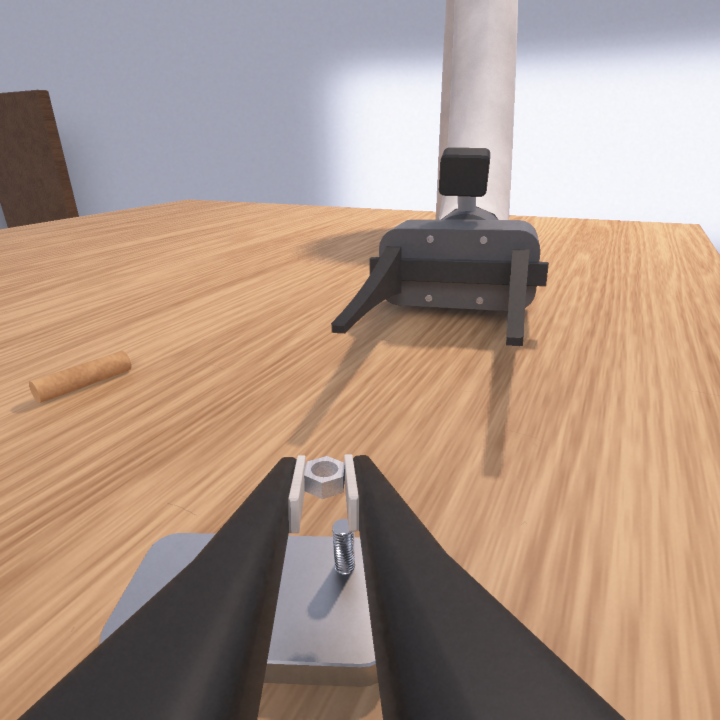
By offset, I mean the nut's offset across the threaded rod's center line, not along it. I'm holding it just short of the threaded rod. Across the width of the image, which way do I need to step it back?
To the right.
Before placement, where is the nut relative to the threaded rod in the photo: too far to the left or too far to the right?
It's too far to the left.
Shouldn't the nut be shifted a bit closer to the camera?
No
